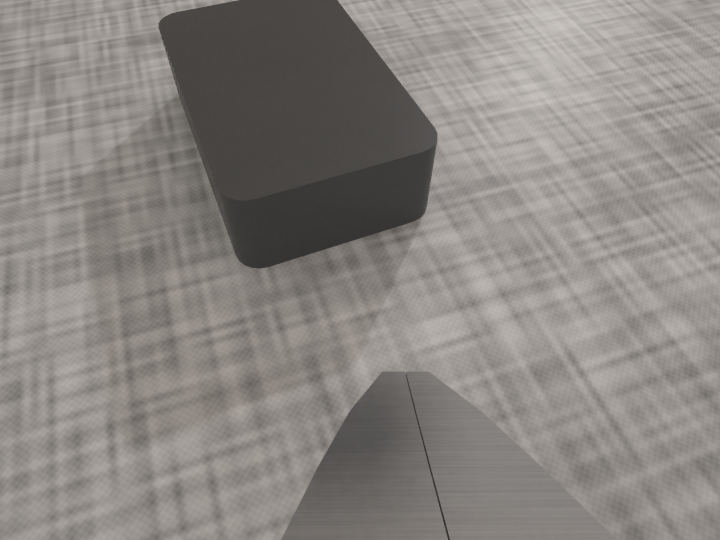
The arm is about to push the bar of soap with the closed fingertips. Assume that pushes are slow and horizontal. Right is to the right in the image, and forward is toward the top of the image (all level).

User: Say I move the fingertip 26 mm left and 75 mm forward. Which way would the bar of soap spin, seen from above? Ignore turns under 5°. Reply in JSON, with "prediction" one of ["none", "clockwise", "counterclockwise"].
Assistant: {"prediction": "none"}

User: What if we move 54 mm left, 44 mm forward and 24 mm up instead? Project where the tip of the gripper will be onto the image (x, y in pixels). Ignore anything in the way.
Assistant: (144, 161)

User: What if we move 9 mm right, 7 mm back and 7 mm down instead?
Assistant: (446, 456)

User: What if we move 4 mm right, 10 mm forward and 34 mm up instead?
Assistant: (443, 262)

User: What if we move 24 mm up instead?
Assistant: (414, 350)
